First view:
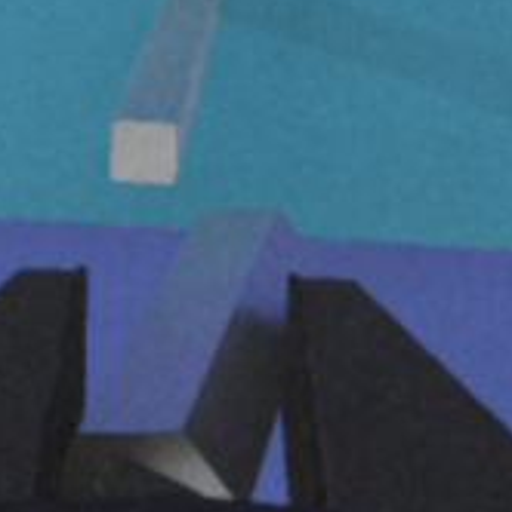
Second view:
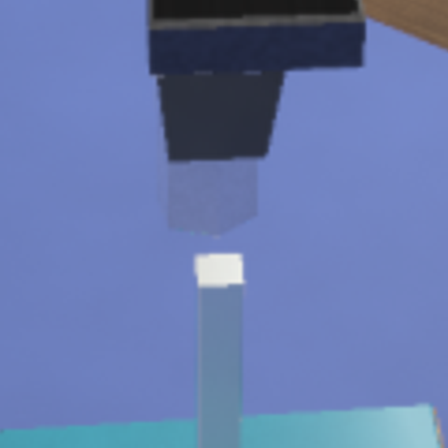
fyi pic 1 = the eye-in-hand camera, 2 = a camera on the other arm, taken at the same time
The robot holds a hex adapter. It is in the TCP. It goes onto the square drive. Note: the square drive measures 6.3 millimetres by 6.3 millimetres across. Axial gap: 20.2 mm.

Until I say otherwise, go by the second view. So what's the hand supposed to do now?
Tilt the hex adapter's tail end 8 degrees toward the viewer, pivoting on its leading end. Roll it 20 degrees anticlockwise, as seen from its tail end. Shift the hex adapter 1.7 mm to the right and 11.6 mm away from the viewer. Then slide it straight on.
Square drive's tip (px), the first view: x=143, y=152
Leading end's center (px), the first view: x=248, y=269
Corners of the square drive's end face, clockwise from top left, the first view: x=112, y=120, x=176, y=124, x=174, y=184, x=111, y=180
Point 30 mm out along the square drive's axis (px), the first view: x=100, y=285
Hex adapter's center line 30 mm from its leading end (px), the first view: x=167, y=454
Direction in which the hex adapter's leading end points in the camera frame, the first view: [0.21, -0.27, 0.94]
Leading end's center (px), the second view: x=206, y=210
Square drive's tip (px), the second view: x=219, y=269
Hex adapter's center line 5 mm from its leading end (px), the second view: x=206, y=176
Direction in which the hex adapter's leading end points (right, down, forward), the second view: [-0.03, 0.91, 0.41]
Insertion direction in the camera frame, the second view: [-0.05, 0.85, 0.52]
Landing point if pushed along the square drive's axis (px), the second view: x=206, y=327
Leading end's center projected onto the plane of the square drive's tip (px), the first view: x=258, y=182

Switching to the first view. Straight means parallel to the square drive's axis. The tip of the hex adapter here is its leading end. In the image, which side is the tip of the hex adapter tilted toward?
Right

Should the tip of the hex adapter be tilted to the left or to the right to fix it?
The tip should be tilted to the left.

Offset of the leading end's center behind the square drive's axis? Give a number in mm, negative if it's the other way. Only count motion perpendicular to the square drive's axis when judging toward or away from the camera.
0.5
